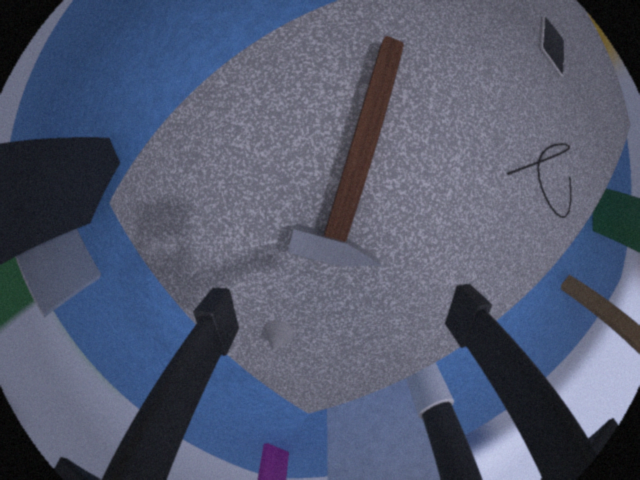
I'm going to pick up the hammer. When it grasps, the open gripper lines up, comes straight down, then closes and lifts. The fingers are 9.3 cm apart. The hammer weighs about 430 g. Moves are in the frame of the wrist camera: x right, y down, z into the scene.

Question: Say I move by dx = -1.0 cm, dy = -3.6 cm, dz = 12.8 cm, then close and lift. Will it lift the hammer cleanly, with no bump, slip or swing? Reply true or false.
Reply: false

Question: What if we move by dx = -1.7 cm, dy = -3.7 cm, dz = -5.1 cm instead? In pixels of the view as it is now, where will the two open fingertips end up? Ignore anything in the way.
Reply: (99, 207) and (520, 202)

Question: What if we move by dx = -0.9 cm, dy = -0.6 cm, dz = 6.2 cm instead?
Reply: (255, 273) and (390, 272)

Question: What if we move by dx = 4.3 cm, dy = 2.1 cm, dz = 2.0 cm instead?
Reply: (334, 338) and (483, 320)

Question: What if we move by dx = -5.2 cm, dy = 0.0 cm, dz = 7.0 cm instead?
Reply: (208, 277) and (328, 281)

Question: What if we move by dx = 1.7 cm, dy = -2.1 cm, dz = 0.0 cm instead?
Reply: (273, 262) and (480, 258)

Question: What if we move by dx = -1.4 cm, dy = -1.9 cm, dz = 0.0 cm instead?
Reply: (203, 263) and (425, 263)
